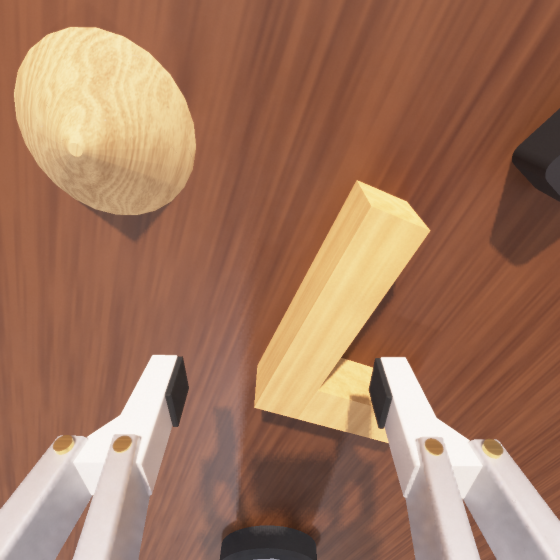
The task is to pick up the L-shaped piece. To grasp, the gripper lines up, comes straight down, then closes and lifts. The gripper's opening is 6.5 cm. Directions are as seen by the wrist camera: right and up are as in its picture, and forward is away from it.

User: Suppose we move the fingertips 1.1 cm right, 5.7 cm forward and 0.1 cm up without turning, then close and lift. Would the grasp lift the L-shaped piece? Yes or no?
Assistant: Yes

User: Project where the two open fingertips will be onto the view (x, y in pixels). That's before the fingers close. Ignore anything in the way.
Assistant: (236, 341) and (363, 342)

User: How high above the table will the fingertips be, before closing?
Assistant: 0.9 cm

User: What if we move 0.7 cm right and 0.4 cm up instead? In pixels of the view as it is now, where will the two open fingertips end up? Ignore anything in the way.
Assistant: (207, 360) and (392, 362)

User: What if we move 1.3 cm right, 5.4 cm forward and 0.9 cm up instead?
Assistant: (240, 326) and (369, 327)

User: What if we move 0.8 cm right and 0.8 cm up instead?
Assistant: (208, 350) and (393, 352)

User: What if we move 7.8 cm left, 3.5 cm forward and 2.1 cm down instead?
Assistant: (33, 398) and (177, 399)
